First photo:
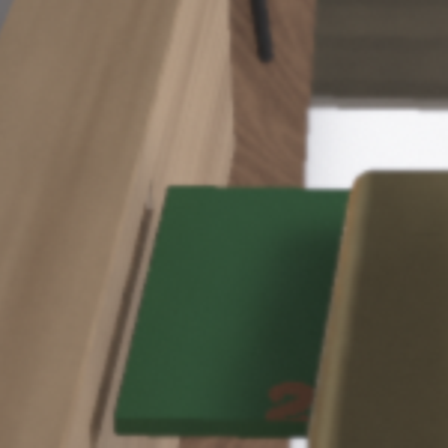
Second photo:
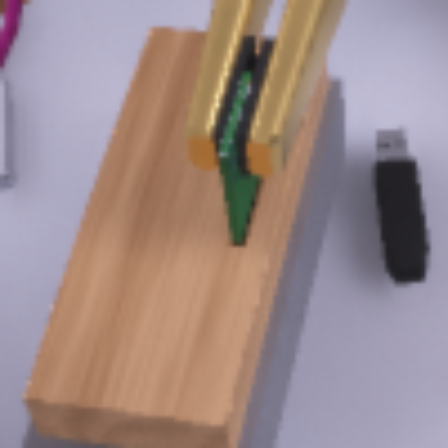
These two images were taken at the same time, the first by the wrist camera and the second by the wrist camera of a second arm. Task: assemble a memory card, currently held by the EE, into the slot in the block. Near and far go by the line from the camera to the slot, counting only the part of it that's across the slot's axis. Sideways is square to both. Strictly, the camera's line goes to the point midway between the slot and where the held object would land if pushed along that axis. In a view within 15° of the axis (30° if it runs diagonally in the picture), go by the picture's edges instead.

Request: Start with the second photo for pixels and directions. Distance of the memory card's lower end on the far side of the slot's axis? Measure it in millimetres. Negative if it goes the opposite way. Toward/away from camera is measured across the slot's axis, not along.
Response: -0.9
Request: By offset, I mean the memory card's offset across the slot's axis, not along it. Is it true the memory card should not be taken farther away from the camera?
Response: No
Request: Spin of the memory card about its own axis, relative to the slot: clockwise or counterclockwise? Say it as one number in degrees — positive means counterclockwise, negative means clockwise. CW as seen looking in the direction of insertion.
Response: 0.0
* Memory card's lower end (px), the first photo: (142, 300)
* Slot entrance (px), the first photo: (124, 309)
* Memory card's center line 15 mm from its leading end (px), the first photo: (316, 303)
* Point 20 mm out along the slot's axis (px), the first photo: (358, 313)
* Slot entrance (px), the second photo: (249, 202)
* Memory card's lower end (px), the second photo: (247, 202)
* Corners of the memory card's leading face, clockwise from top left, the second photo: (254, 161), (263, 162), (240, 243), (231, 242)
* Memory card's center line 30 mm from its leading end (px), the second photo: (236, 118)
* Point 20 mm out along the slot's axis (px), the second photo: (242, 148)
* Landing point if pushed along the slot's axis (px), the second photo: (248, 205)
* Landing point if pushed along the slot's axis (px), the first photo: (126, 300)
